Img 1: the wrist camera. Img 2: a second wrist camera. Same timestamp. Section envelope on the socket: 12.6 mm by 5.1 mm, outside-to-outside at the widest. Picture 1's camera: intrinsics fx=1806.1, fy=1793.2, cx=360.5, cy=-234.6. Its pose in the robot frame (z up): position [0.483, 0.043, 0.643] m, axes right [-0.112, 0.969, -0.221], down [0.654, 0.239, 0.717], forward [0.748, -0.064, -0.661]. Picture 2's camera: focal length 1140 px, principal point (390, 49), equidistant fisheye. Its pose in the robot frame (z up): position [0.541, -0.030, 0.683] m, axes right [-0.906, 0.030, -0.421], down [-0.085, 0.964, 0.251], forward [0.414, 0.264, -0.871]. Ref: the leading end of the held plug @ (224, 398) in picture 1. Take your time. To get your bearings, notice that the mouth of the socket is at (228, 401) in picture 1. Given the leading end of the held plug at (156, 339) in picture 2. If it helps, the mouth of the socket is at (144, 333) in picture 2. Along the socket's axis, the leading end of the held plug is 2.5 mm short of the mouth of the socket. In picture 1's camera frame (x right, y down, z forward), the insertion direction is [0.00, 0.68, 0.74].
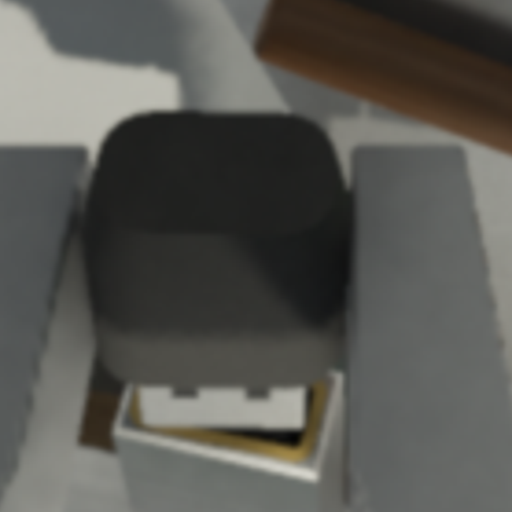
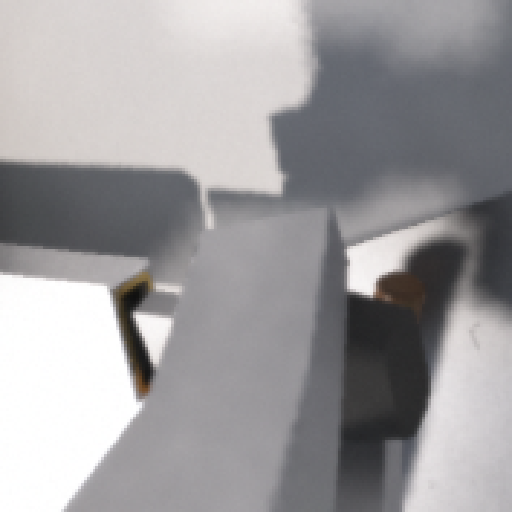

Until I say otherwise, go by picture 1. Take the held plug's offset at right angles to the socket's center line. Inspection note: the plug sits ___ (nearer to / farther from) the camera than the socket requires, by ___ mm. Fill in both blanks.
Nearer to, 0.8 mm
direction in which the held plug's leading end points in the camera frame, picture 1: [-0.04, 0.70, 0.72]
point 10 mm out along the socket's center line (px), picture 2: (212, 343)
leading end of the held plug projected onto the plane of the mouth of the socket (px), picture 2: (140, 337)
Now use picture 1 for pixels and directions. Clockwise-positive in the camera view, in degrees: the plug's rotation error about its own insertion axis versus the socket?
-13°
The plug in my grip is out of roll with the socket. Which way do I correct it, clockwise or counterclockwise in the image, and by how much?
Clockwise, by 13°.
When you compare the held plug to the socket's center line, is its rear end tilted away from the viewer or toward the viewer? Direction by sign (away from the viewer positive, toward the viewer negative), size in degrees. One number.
1
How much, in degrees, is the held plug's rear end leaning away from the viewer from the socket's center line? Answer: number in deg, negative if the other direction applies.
1
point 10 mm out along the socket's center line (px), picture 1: (221, 344)
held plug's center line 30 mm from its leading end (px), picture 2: (388, 371)
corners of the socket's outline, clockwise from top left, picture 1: (159, 353), (316, 387), (300, 451), (140, 415)
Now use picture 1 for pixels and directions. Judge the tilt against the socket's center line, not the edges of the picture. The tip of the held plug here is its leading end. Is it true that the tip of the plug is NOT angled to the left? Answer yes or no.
no
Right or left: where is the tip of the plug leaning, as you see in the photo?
left
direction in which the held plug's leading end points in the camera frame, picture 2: [-0.91, 0.00, 0.40]
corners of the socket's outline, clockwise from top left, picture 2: (120, 295), (146, 278), (167, 369), (143, 388)
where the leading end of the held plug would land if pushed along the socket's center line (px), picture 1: (226, 412)
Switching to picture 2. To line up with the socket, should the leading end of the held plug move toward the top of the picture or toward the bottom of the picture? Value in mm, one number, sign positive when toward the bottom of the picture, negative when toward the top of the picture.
-0.5
